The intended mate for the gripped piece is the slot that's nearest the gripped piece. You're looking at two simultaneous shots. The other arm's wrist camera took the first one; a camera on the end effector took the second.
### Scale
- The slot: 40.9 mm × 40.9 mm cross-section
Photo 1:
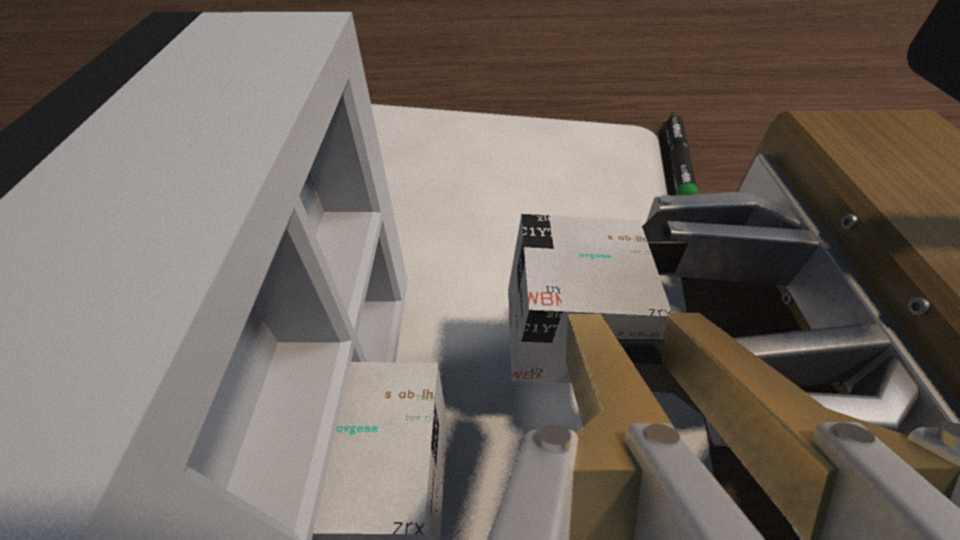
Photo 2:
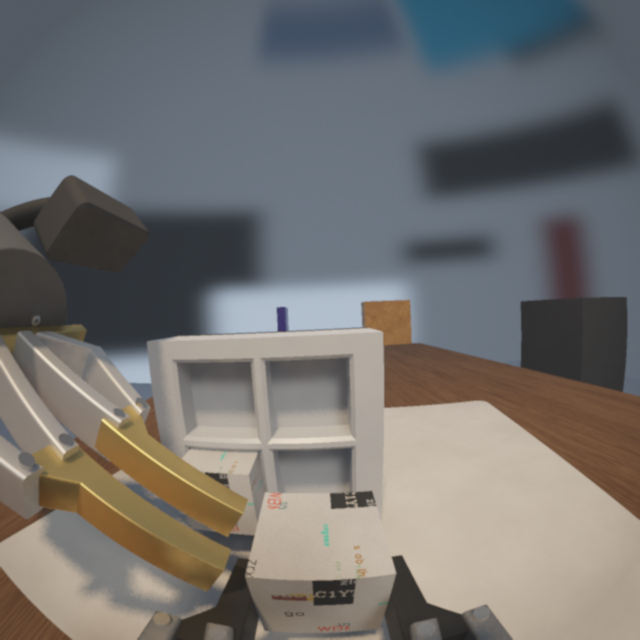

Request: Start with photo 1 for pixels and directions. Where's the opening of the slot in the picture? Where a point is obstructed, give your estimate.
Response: (384, 314)
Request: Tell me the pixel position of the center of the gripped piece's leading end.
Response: (516, 297)
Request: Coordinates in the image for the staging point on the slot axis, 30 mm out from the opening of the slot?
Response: (473, 314)
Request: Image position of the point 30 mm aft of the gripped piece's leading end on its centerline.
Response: (606, 302)
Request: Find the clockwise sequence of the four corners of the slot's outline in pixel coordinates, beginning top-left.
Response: (382, 227), (400, 301), (385, 398), (359, 333)
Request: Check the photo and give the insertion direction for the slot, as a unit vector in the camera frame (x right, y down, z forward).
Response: [-1.00, 0.00, 0.01]
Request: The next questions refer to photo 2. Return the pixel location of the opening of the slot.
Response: (314, 484)
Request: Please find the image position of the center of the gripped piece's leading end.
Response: (319, 528)
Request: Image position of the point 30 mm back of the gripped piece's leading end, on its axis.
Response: (320, 588)
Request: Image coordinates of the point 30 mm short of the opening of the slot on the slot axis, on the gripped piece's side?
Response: (314, 518)
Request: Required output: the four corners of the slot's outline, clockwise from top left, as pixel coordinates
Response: (272, 452), (352, 449), (352, 510), (280, 512)
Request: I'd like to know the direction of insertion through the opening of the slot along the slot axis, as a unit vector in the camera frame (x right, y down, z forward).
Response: [-0.02, -0.02, 1.00]
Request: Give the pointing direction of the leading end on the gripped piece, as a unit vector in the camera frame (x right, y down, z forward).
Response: [-0.02, -0.09, 1.00]
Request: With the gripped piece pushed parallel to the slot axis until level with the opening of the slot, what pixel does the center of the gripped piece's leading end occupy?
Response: (318, 474)
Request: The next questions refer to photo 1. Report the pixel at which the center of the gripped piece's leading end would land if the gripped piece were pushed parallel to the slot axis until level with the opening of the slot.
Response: (381, 297)
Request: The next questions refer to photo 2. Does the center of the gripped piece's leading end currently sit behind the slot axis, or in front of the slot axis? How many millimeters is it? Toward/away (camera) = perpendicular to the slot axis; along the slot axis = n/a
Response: In front, 6.3 mm
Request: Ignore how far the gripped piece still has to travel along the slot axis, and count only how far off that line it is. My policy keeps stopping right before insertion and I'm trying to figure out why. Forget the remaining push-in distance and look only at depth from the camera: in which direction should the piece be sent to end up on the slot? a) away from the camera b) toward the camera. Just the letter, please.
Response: a
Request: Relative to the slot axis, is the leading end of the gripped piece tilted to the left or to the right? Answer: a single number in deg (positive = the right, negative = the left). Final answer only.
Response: 0
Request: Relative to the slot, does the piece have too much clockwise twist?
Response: Yes.
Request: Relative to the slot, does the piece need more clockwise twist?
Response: No.
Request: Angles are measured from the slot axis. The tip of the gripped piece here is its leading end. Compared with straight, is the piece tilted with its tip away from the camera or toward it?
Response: It's tilted with its tip toward the camera.
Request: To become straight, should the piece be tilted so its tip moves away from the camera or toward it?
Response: It should be tilted so its tip moves away from the camera.
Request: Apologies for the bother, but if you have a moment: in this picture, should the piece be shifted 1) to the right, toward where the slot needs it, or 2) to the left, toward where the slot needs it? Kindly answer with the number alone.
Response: 2
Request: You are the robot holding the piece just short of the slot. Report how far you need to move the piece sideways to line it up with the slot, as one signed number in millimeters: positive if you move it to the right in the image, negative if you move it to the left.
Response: -2.2 mm
